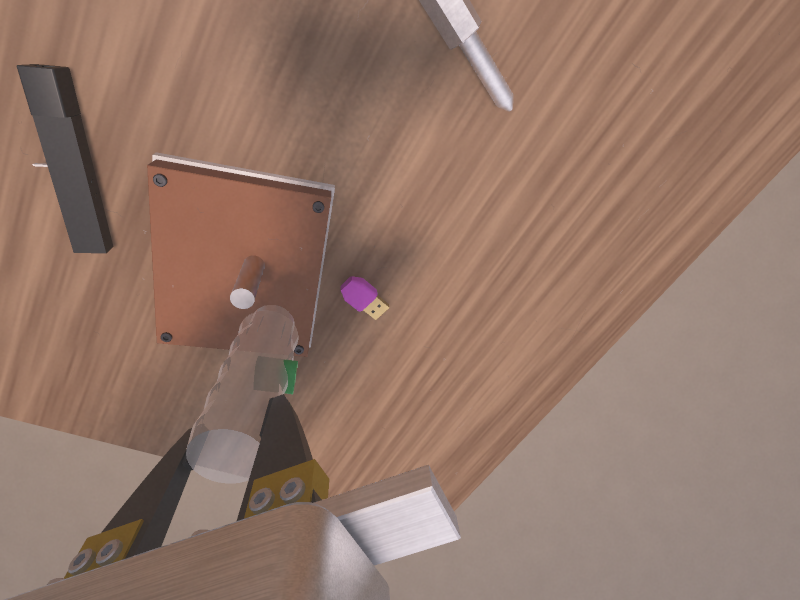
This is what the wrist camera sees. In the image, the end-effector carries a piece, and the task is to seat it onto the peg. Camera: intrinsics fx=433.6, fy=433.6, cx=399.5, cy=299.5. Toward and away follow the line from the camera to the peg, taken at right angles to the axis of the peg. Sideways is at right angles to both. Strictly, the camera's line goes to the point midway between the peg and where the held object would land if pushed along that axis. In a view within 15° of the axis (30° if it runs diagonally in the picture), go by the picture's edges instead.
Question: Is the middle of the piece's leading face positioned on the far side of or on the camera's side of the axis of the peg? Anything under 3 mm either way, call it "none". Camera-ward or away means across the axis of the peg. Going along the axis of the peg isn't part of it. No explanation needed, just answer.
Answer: far side
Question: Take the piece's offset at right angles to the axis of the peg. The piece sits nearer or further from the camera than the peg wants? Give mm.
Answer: Further, 5 mm.
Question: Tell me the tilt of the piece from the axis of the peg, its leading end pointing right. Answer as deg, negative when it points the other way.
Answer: 4
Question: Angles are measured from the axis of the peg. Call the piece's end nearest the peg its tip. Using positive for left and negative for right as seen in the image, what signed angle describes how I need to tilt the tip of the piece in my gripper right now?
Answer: 4°
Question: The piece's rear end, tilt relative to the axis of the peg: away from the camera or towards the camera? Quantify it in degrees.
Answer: 0°
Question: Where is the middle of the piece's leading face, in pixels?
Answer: (273, 322)
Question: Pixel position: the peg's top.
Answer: (242, 298)
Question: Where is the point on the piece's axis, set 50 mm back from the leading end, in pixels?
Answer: (247, 397)
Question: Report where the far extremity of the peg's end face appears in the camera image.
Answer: (239, 308)
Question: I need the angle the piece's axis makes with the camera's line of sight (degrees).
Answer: 33°
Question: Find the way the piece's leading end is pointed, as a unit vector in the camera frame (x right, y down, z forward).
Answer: [-0.07, -0.48, 0.87]
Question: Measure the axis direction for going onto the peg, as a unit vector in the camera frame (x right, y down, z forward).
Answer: [-0.14, -0.50, 0.85]
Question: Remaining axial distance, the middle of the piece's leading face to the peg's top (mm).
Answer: 5 mm
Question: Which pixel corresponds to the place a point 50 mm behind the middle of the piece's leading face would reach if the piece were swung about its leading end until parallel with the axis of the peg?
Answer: (257, 399)
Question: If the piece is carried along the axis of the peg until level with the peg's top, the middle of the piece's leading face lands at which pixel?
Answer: (274, 317)
